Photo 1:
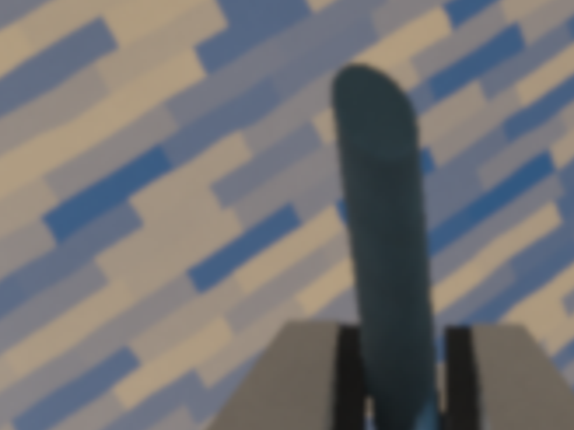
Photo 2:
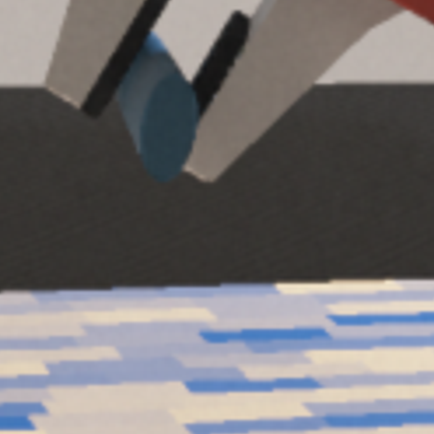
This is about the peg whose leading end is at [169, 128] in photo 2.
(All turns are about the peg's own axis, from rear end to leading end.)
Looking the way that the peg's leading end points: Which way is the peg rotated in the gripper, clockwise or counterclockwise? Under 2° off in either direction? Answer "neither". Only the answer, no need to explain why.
Clockwise
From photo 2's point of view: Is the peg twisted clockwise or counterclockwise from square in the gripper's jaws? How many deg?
22° counterclockwise
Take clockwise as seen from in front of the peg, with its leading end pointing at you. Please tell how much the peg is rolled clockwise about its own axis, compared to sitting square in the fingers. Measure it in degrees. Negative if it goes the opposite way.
-22
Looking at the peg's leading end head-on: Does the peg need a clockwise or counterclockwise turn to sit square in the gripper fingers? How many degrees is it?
22° clockwise
